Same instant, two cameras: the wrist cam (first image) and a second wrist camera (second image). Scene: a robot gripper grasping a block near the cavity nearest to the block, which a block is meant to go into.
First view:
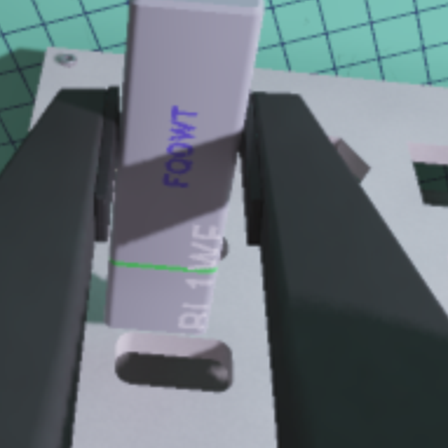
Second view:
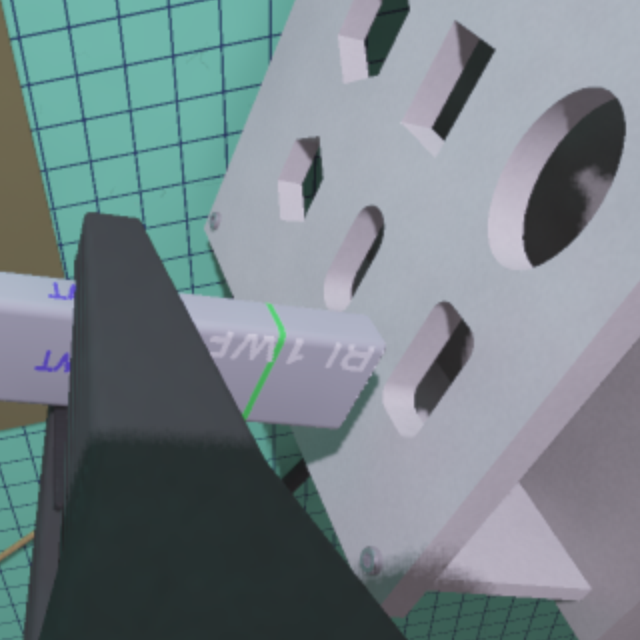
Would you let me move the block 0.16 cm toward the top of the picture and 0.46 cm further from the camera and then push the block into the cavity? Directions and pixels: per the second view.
No. That move goes the wrong way. Move the block 0.16 cm toward the top of the picture and 0.46 cm nearer to the camera. Then guide it straight in.
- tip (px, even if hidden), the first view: (155, 315)
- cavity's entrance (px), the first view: (174, 361)
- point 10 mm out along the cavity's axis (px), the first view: (181, 321)
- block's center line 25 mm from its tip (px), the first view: (169, 205)
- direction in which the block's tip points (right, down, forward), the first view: [-0.08, 0.79, 0.61]
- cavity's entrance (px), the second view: (424, 371)
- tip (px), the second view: (354, 373)
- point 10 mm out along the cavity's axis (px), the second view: (361, 362)
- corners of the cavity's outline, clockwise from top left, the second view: (442, 292), (481, 342), (407, 447), (377, 395)
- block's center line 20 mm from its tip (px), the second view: (224, 360)
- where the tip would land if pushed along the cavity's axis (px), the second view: (403, 379)
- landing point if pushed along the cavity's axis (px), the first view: (150, 346)
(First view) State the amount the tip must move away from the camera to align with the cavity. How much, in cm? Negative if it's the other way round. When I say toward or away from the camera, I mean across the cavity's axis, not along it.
-0.22
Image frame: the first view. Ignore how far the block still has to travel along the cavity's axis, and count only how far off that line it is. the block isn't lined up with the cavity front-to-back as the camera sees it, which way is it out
back, away from the camera
